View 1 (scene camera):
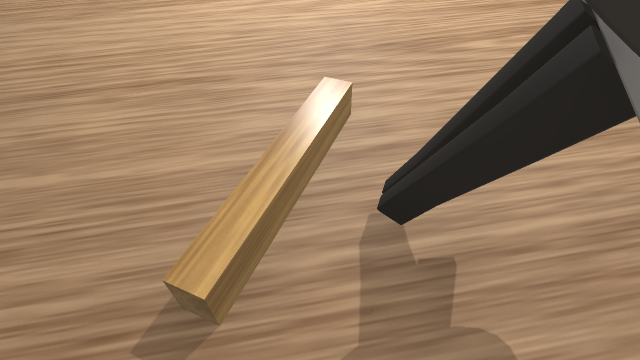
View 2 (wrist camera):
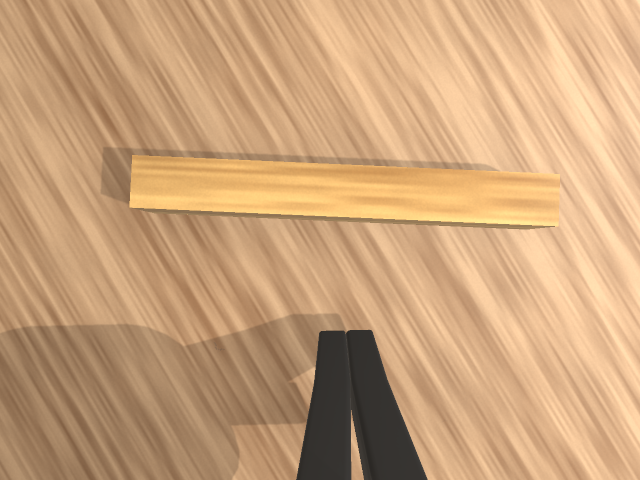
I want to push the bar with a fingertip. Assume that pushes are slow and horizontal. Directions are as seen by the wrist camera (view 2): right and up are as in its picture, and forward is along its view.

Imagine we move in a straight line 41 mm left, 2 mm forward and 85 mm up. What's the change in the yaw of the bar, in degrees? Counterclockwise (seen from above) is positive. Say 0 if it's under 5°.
-28

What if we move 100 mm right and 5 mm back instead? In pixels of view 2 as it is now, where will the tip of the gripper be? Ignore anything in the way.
(621, 348)
